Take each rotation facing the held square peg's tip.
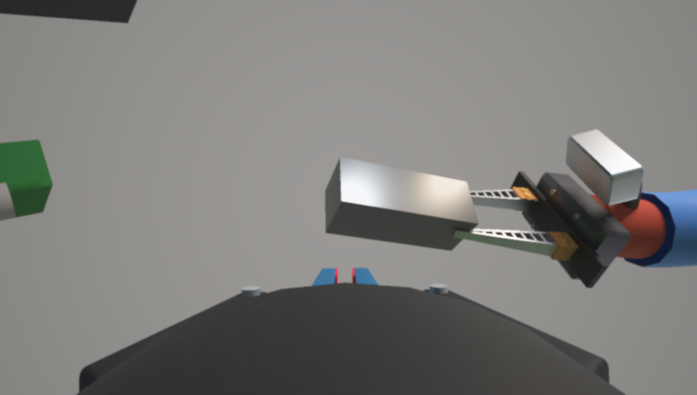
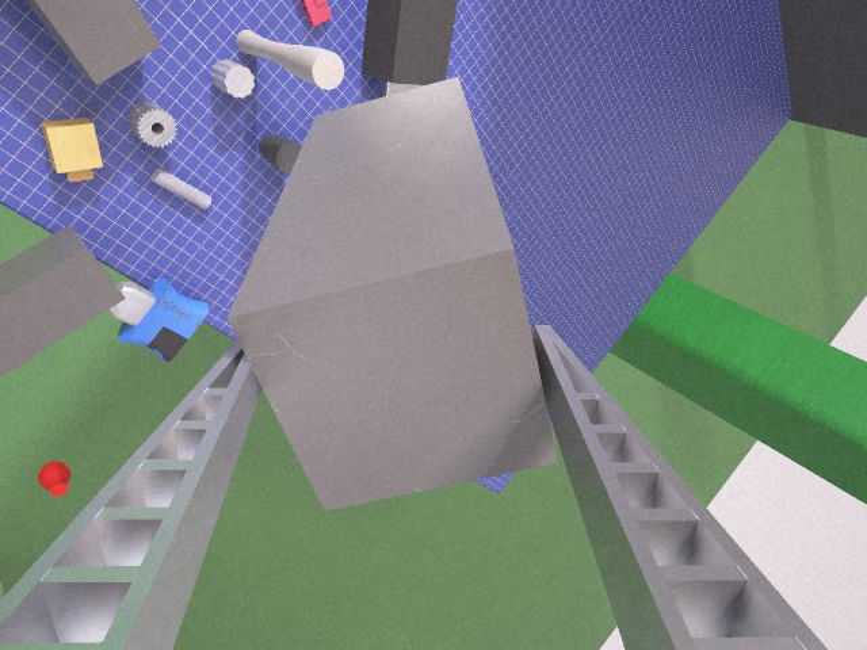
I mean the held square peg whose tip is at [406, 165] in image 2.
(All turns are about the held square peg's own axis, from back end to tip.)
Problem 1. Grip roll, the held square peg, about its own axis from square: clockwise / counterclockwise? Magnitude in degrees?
Clockwise, 17°
